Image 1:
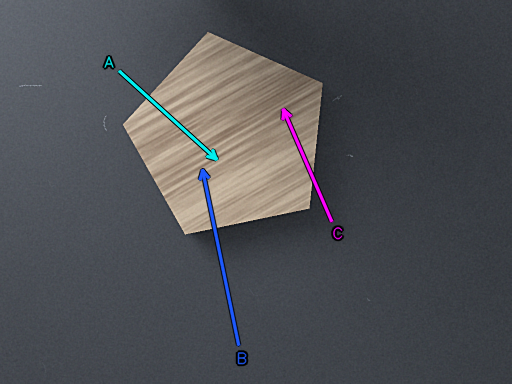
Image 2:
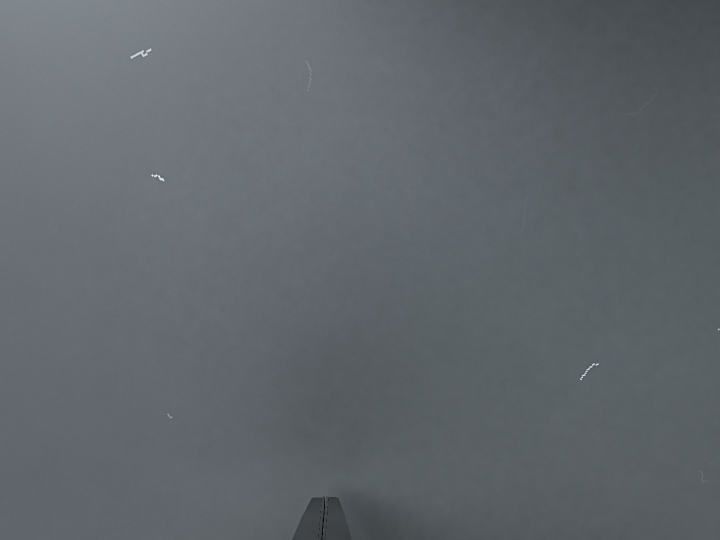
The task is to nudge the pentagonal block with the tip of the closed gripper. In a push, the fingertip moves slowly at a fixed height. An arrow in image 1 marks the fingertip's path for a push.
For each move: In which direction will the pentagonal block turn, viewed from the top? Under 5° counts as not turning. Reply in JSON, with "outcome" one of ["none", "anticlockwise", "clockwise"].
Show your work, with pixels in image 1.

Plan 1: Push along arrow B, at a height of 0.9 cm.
Center of mass: (230, 138)
Path: (238, 344) to (202, 170)
Looking along the push, its line passes 1.4 cm left of the center of mass.
Pushing on the left turns it clockwise.
Answer: {"outcome": "clockwise"}
